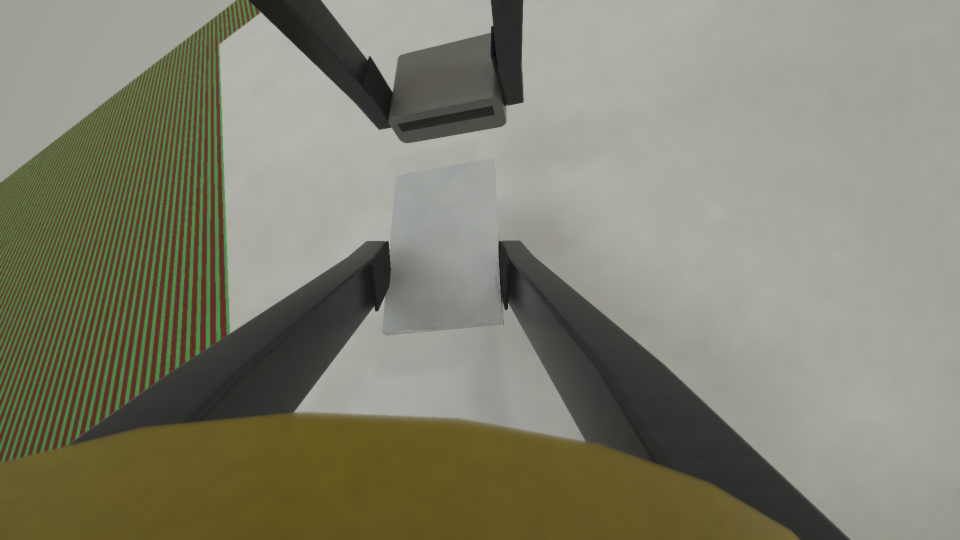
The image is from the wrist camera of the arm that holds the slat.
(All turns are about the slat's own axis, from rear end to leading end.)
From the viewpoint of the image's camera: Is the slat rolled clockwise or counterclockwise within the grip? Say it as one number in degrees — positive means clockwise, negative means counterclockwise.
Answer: -16
